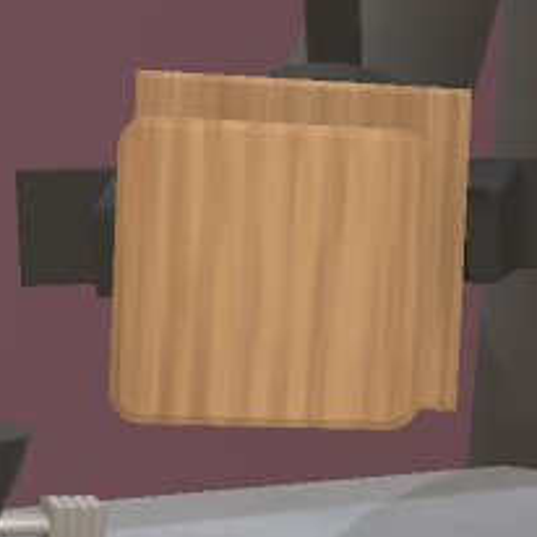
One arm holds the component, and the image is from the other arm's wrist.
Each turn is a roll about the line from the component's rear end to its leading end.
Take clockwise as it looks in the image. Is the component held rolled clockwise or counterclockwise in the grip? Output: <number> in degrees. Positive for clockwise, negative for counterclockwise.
4
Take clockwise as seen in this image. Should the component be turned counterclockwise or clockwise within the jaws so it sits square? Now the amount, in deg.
Counterclockwise, 4°
